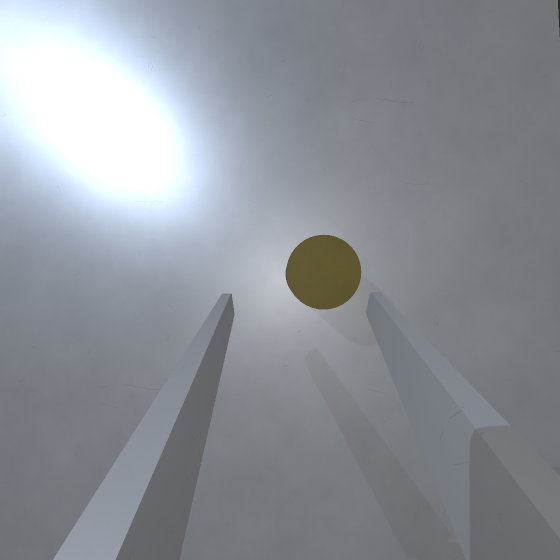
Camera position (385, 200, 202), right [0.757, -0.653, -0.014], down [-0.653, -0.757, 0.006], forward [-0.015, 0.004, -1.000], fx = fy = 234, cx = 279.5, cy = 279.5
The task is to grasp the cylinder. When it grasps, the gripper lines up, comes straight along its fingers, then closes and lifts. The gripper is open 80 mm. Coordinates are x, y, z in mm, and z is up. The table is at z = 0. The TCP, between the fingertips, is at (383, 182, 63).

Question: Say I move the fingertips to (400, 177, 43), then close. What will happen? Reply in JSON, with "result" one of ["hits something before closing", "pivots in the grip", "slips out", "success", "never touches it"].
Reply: {"result": "success"}

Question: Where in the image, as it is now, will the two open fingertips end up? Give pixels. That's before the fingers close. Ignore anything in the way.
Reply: (262, 289) and (379, 288)

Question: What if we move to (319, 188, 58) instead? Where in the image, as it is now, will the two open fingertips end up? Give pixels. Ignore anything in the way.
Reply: (150, 362) and (279, 361)

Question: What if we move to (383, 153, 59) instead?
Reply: (265, 338) and (396, 337)

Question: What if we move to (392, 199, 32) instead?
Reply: (236, 273) and (346, 272)

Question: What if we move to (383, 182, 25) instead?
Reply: (243, 298) and (349, 297)

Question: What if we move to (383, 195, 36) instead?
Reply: (229, 286) and (341, 285)

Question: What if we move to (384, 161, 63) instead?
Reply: (257, 329) and (392, 328)

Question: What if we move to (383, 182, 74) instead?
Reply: (229, 305) and (374, 304)

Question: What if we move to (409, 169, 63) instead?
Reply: (279, 291) and (415, 289)
